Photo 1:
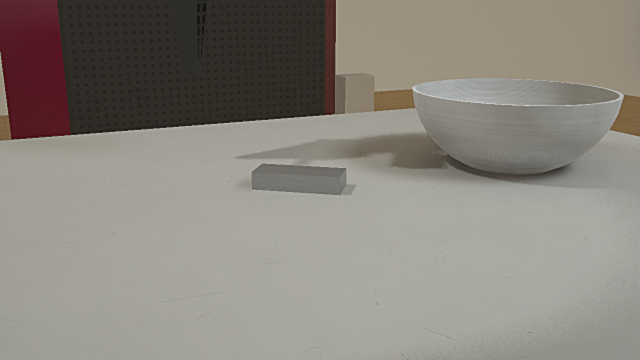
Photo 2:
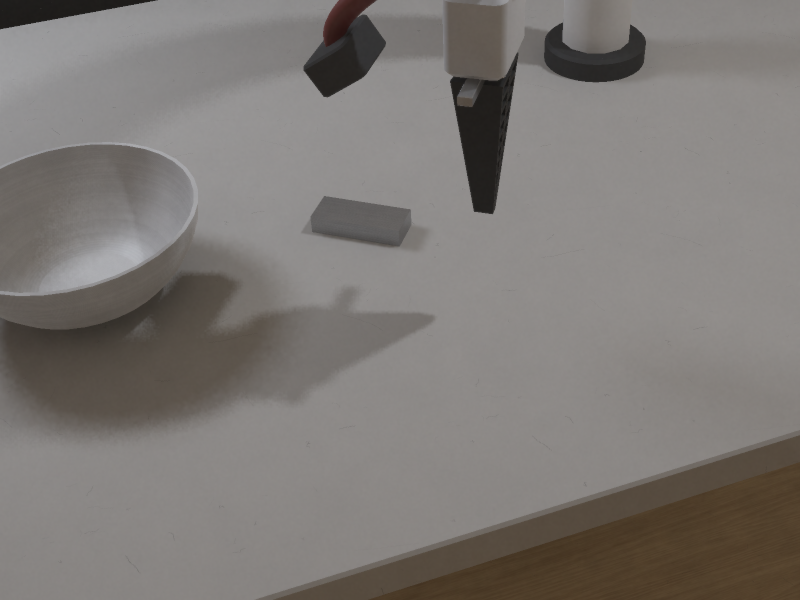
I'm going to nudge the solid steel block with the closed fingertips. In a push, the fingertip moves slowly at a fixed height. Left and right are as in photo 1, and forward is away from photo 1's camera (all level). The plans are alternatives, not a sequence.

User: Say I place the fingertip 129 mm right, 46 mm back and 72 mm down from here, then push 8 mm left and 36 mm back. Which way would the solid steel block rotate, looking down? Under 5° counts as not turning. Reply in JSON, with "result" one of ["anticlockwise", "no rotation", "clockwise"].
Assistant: {"result": "clockwise"}

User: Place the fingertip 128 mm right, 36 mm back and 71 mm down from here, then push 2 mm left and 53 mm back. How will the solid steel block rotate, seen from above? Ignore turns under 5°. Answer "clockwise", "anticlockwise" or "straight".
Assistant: clockwise

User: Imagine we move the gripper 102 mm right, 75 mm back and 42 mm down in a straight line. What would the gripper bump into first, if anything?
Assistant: Nothing

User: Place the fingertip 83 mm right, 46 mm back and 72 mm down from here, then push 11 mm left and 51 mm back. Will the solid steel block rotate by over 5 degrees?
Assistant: Yes.

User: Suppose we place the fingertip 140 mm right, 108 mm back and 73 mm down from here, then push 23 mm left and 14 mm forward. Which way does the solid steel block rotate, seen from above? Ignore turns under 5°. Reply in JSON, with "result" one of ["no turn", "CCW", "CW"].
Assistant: {"result": "no turn"}

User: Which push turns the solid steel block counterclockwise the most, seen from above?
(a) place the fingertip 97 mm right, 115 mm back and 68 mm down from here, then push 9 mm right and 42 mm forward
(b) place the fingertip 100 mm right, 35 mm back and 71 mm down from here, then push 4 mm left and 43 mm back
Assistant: (a)

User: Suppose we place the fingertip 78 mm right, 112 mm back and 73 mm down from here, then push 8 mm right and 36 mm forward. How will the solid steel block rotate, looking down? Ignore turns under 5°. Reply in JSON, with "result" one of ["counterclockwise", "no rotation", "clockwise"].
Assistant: {"result": "clockwise"}

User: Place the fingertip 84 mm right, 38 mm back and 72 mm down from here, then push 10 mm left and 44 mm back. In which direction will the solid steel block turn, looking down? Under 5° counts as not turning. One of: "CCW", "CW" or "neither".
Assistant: CCW

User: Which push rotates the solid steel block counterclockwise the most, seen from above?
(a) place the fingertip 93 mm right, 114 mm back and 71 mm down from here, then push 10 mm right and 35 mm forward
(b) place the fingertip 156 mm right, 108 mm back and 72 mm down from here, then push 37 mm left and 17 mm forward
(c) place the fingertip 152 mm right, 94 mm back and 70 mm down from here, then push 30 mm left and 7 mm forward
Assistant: (a)

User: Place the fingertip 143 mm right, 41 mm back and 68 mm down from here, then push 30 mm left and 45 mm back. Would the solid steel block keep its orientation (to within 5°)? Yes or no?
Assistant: No

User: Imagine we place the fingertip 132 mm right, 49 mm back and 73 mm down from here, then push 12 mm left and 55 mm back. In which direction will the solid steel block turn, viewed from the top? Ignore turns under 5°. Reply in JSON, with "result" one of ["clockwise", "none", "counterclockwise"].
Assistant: {"result": "clockwise"}

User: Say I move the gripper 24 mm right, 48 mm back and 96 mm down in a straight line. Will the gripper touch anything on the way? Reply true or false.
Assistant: true
